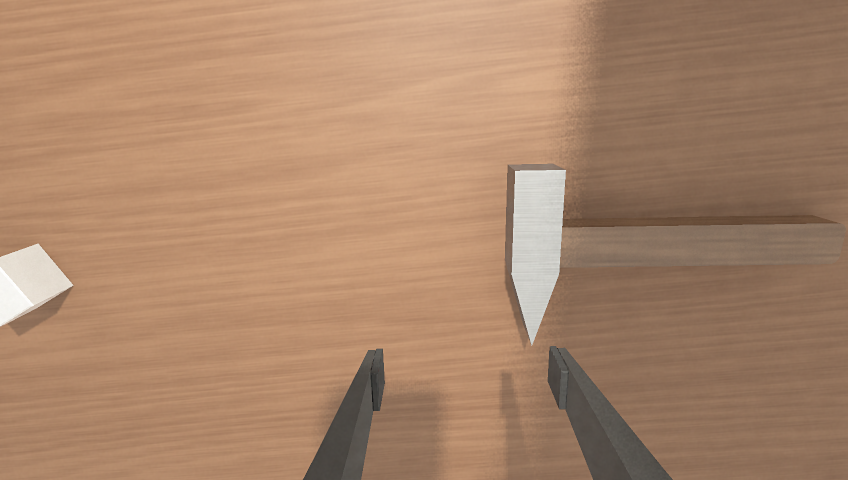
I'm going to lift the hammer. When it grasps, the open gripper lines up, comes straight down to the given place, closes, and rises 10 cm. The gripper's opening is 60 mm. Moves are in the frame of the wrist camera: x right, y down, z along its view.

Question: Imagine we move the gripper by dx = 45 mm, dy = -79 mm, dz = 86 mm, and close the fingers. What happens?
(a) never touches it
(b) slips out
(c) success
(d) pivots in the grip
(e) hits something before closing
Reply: c
